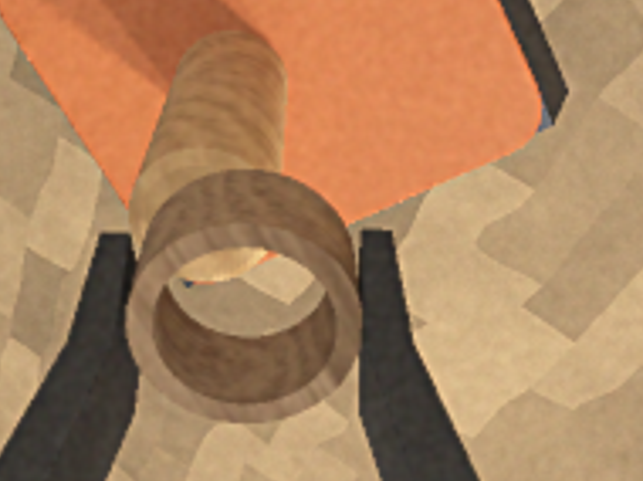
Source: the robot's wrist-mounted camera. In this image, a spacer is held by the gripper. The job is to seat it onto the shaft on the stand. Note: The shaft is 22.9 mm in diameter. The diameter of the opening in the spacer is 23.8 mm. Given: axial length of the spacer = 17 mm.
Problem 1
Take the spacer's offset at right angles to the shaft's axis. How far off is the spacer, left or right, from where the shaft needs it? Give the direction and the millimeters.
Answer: 8 mm right
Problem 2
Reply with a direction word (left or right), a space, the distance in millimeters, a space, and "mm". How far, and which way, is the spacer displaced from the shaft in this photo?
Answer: right 8 mm
